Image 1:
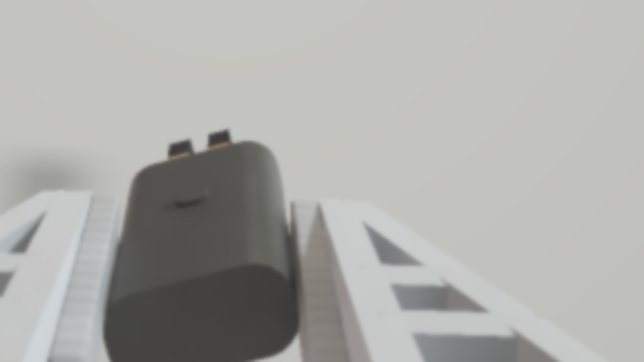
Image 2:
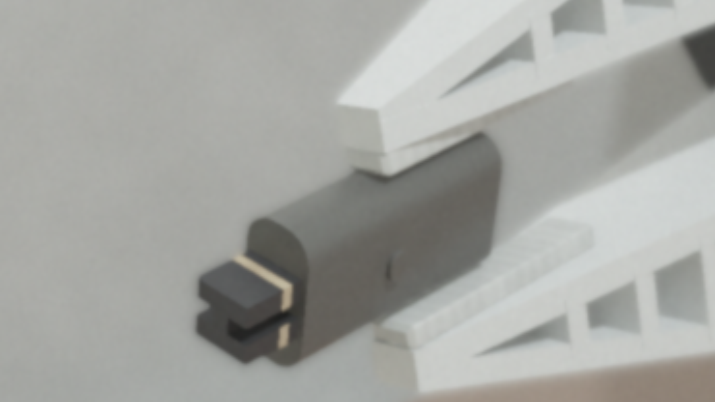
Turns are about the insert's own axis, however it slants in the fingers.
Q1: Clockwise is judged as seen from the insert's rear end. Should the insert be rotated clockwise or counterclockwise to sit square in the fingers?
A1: Clockwise
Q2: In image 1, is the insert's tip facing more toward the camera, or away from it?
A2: Away
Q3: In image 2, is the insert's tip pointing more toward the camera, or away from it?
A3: Toward
